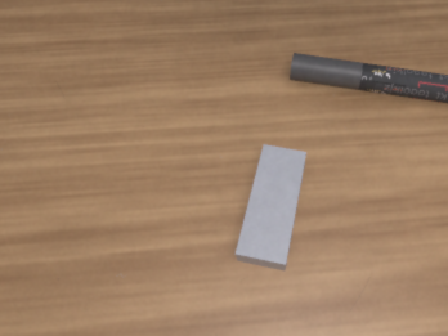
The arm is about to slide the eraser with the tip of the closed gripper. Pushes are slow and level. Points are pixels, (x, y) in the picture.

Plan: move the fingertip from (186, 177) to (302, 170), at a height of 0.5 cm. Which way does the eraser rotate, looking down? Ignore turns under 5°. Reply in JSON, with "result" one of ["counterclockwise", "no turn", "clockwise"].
{"result": "clockwise"}
